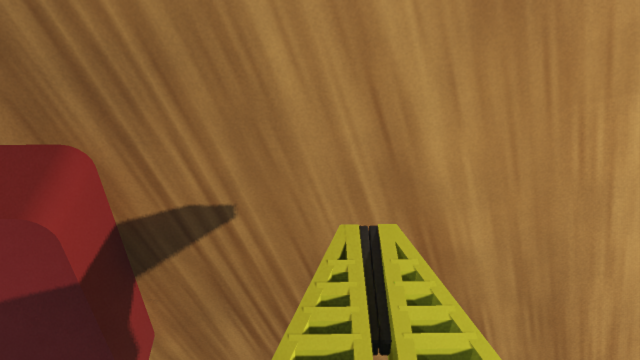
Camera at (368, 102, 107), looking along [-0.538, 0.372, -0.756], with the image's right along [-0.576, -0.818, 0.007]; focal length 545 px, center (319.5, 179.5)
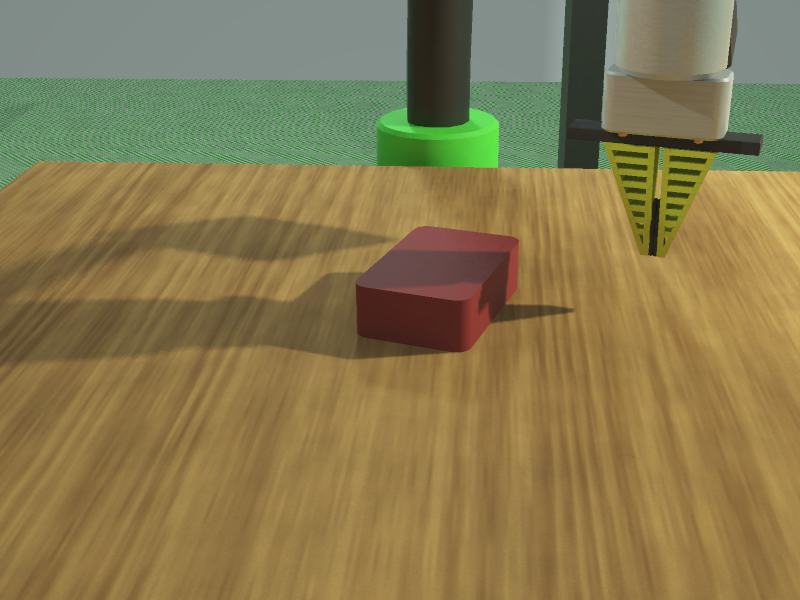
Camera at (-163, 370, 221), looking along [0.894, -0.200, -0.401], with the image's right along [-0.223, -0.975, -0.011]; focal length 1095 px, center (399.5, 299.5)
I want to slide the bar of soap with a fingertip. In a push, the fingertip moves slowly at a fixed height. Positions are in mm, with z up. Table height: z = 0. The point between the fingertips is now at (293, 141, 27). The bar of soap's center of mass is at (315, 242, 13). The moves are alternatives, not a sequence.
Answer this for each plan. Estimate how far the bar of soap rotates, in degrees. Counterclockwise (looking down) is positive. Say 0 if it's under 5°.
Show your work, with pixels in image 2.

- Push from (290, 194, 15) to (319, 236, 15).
Center of mass: (440, 284)
Path: (551, 291) to (449, 276)
Looking along the push, its line passes 7 mm right of the center of mass.
Pushing on the right turns it counterclockwise.
Answer: 10

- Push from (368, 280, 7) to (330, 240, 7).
Center of mass: (440, 284)
Path: (345, 264) to (436, 283)
Looking along the push, its line passes 12 mm left of the center of mass.
Pushing on the left turns it clockwise.
Answer: -20

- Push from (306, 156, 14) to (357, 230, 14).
Center of mass: (440, 284)
Path: (612, 272) to (442, 249)
Looking along the push, its line passes 42 mm right of the center of mass.
Pushing on the right turns it counterclockwise.
Answer: 40

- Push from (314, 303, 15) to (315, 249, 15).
Center of mass: (440, 284)
Path: (317, 293) to (426, 282)
The line of the push goes through the center of mass.
The fingertip meets that side 35° from head-on, so it slides along it, and the force ends up right of the center of mass.
That turns it counterclockwise.
Answer: 9

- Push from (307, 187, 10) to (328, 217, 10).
Center of mass: (440, 284)
Path: (552, 285) to (482, 275)
Looking along the push, its line passes 25 mm right of the center of mass.
Pushing on the right turns it counterclockwise.
Answer: 22

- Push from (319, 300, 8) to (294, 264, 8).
Center of mass: (440, 284)
Path: (322, 303) to (406, 316)
Looking along the push, its line passes 30 mm right of the center of mass.
Pushing on the right turns it counterclockwise.
Answer: 29
